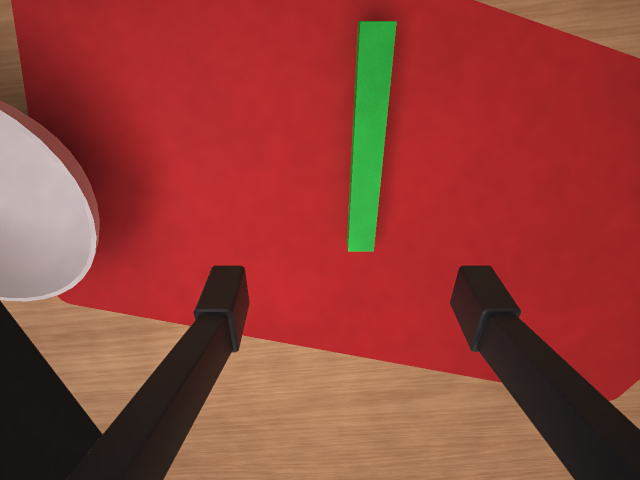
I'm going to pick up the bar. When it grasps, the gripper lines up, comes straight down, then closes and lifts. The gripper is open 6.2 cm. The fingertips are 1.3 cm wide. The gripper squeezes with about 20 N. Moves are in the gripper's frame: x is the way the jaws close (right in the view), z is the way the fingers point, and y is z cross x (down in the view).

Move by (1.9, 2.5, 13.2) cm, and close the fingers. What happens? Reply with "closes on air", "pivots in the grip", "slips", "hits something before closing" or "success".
closes on air

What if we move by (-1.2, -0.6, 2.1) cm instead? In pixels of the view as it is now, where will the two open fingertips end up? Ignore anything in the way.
(221, 231) and (403, 231)

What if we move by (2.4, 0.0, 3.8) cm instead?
(324, 222) and (483, 222)

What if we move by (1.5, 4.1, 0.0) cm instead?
(301, 374) and (472, 373)

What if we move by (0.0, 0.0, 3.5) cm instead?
(262, 226) and (424, 226)
